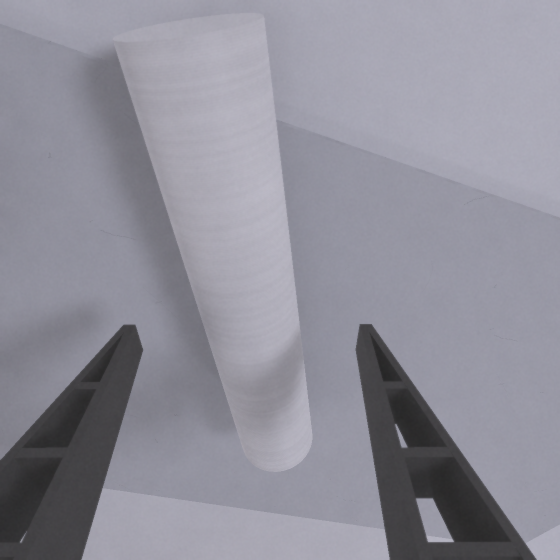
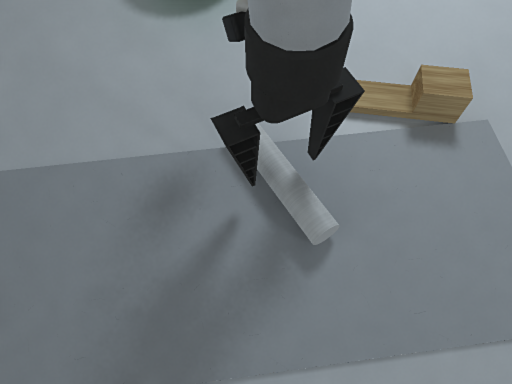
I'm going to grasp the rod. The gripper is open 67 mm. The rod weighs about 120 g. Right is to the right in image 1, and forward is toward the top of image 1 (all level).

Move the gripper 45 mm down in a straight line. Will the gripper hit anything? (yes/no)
yes
